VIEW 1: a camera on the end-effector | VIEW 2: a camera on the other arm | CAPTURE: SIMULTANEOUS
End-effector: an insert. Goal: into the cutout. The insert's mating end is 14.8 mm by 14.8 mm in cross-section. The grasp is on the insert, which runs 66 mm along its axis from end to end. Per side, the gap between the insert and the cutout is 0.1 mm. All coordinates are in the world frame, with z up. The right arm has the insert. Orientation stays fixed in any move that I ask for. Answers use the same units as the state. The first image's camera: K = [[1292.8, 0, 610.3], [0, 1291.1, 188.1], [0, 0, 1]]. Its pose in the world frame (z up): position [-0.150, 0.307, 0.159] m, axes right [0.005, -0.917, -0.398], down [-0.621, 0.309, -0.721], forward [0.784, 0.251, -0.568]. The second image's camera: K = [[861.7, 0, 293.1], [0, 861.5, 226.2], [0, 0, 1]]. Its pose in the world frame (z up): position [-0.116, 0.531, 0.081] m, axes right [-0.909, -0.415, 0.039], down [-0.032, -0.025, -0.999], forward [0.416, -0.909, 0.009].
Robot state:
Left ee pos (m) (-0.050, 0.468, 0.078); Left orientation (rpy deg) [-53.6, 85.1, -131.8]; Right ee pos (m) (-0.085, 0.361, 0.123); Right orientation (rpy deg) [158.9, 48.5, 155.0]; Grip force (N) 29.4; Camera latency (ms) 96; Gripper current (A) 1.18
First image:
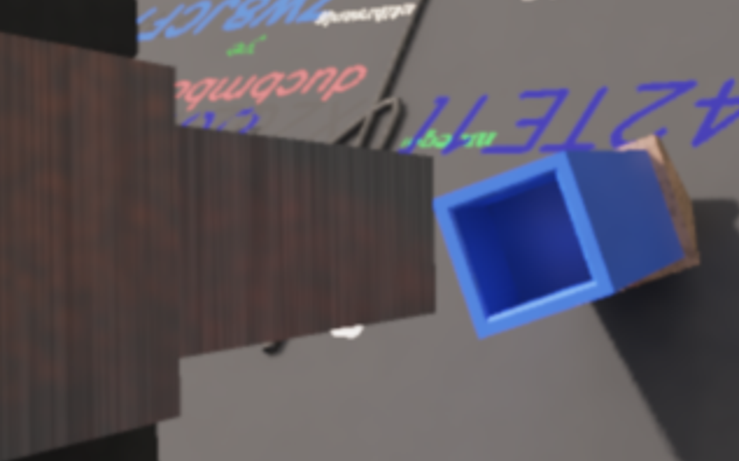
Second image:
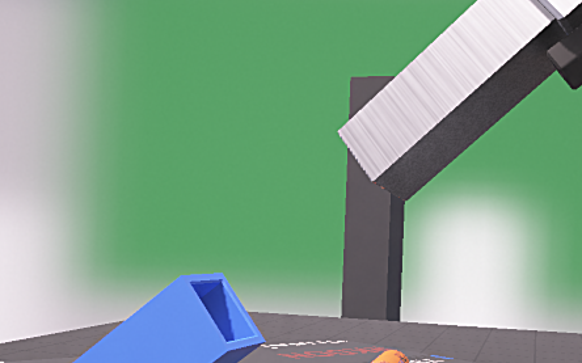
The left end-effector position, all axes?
(-0.050, 0.468, 0.078)
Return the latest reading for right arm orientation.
[158.9, 48.5, 155.0]
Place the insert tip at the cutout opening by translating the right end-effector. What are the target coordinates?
(-0.052, 0.362, 0.091)
